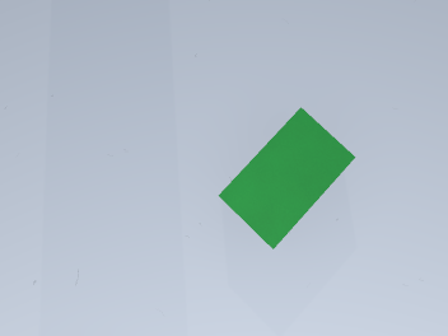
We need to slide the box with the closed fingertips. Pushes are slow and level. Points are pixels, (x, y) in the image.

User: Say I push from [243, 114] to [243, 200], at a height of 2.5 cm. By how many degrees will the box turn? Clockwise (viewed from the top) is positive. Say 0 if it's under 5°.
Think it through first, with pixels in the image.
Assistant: In the image, it goes mostly down.
The center of mass is at [284, 176].
The push's line passes left of the center of mass.
Pushing down, left of the center of mass, turns it counterclockwise.
Answer: -23
